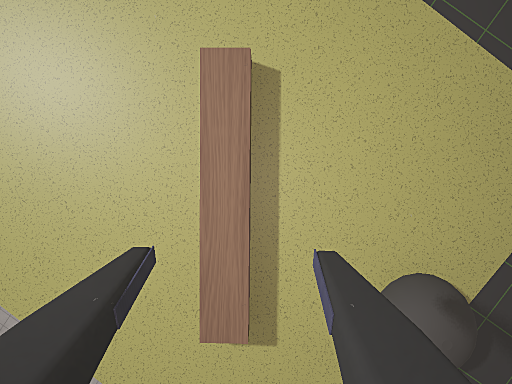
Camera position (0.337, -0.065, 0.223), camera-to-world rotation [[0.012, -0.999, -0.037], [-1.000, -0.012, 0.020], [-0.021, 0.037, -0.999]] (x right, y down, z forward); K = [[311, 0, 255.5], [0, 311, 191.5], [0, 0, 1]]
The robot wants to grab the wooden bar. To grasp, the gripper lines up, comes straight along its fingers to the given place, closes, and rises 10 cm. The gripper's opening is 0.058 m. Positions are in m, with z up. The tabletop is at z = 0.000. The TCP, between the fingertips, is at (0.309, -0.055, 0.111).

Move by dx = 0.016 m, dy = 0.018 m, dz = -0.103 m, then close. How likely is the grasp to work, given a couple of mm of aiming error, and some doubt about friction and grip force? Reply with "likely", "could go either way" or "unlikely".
likely

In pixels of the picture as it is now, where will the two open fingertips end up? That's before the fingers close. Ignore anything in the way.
(181, 196) and (264, 197)
